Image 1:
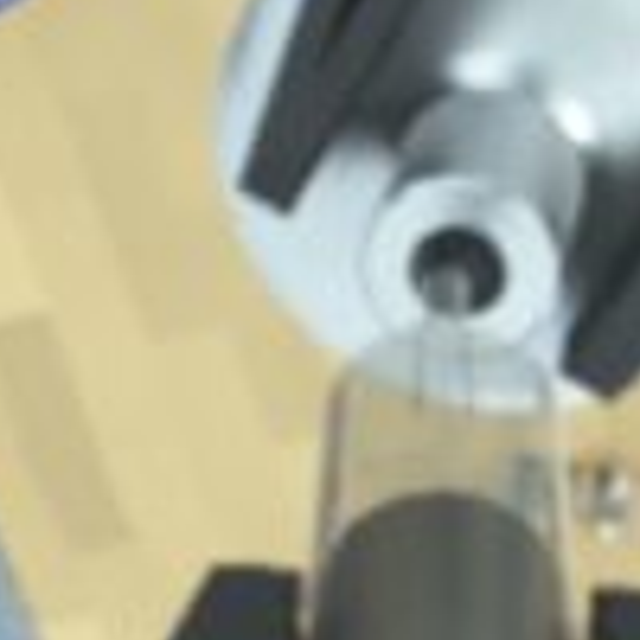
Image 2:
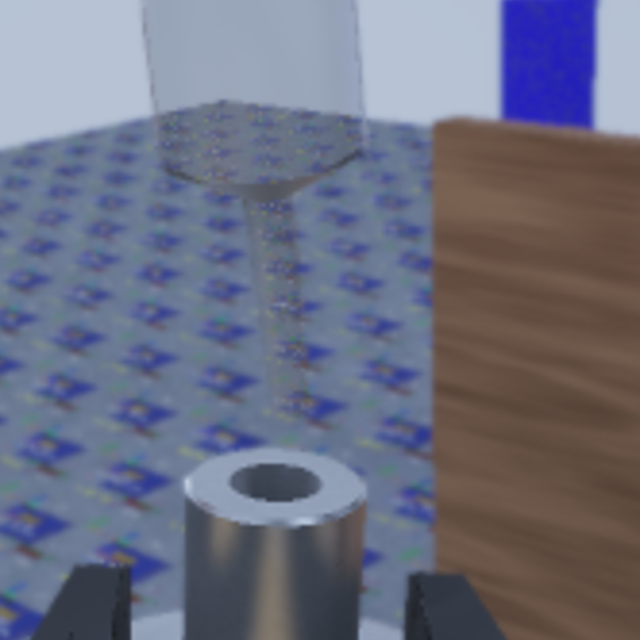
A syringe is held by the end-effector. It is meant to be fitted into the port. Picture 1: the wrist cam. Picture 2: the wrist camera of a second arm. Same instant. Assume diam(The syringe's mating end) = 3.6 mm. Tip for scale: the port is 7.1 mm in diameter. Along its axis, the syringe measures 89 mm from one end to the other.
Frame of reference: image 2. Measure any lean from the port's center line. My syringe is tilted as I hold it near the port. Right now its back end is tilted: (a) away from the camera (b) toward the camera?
b

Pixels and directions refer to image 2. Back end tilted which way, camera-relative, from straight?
Toward the camera.

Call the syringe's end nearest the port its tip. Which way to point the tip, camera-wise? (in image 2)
Toward the camera.

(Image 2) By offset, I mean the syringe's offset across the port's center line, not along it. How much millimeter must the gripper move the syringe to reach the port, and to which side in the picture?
1 mm to the left

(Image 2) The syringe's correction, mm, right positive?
-1 mm

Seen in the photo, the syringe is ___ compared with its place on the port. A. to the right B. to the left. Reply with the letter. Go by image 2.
A

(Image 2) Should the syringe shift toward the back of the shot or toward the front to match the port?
Toward the back

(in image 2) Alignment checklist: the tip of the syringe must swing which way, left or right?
left

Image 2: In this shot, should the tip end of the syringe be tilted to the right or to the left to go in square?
It should be tilted to the left.
